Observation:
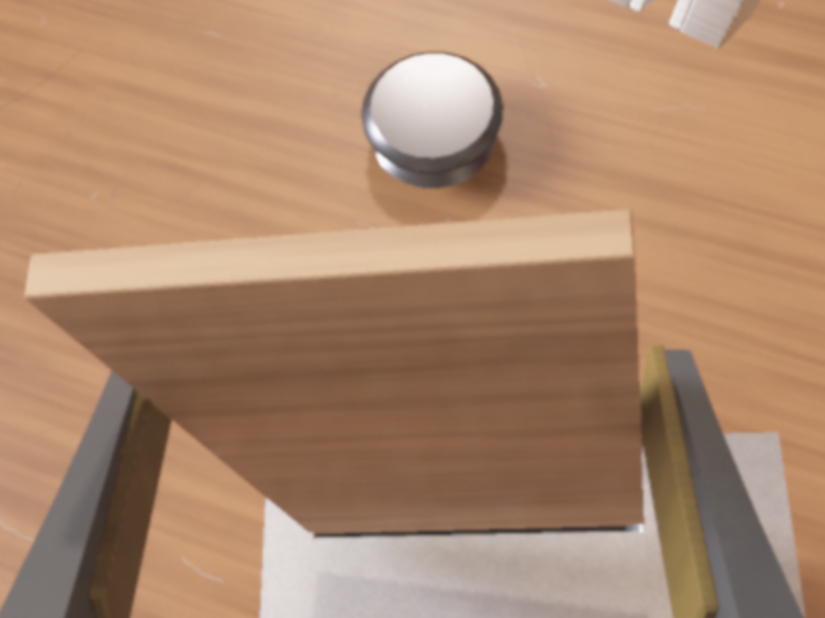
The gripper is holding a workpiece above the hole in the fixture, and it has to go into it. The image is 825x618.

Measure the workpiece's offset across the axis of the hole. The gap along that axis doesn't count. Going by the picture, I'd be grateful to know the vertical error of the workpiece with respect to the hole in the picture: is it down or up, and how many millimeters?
Down, 2.1 mm
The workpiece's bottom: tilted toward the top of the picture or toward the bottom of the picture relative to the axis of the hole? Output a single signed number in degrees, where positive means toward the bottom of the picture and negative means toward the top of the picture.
-1
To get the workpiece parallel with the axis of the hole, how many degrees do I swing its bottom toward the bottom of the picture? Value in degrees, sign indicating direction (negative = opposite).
+1
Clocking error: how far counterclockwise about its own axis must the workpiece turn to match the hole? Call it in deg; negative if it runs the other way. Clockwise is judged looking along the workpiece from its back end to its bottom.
+1
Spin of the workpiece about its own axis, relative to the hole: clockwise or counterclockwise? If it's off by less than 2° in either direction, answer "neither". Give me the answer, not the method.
neither
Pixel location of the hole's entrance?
(475, 518)
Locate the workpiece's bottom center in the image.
(472, 515)
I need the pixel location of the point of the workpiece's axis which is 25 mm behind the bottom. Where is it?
(446, 472)
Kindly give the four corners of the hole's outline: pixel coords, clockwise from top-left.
(314, 506), (637, 498), (640, 531), (314, 537)
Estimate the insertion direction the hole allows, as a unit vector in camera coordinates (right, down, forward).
[0.09, 0.43, 0.90]
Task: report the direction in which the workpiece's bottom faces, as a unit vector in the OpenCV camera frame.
[0.20, 0.41, 0.89]
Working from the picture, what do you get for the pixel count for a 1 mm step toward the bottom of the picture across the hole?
6.2
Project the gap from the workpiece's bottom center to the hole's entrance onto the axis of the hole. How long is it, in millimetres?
Unclear when looking along the axis: probably 3 to 24 mm. A side view would settle it.
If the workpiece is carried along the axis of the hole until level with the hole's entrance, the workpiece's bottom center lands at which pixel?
(473, 532)
